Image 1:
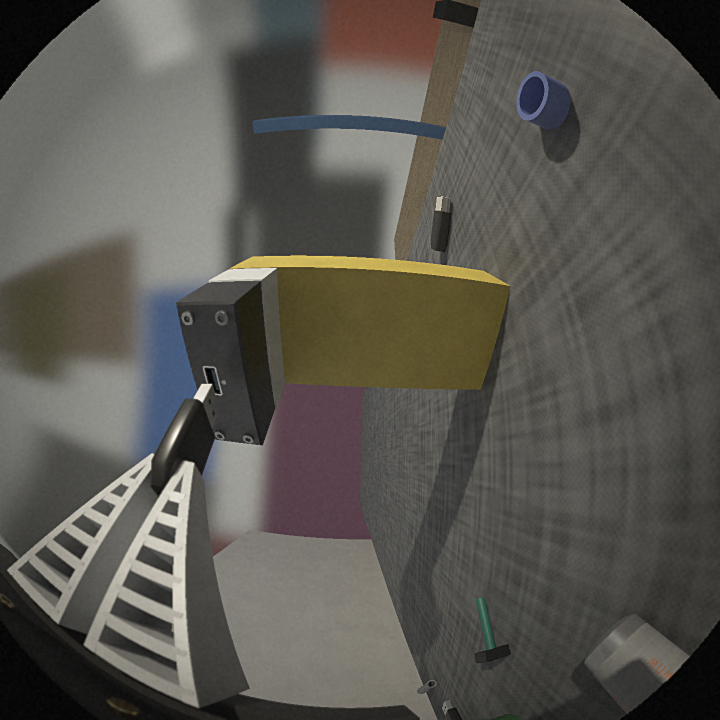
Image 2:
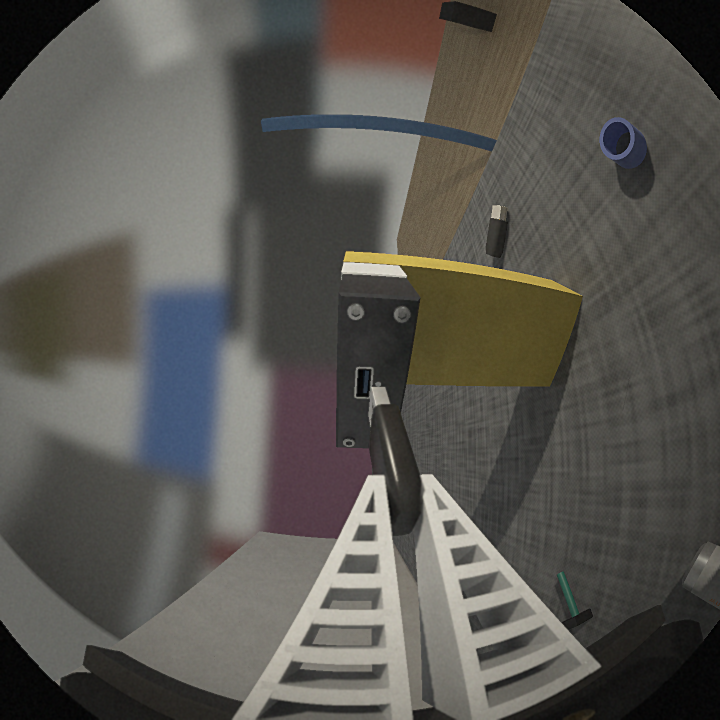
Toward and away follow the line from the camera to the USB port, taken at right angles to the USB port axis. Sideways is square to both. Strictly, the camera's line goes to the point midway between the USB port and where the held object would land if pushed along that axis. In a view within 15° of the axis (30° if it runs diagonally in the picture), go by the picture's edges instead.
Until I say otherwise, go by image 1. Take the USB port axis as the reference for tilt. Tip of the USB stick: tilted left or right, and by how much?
Left by 4°
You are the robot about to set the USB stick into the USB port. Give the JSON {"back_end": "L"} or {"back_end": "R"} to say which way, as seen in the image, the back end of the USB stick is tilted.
{"back_end": "R"}
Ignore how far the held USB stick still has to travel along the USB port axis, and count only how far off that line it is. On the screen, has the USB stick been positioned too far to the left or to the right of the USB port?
It has been positioned too far to the right.
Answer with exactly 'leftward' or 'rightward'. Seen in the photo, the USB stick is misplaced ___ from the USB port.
rightward
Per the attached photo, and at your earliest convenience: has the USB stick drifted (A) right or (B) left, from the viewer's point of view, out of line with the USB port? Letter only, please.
A
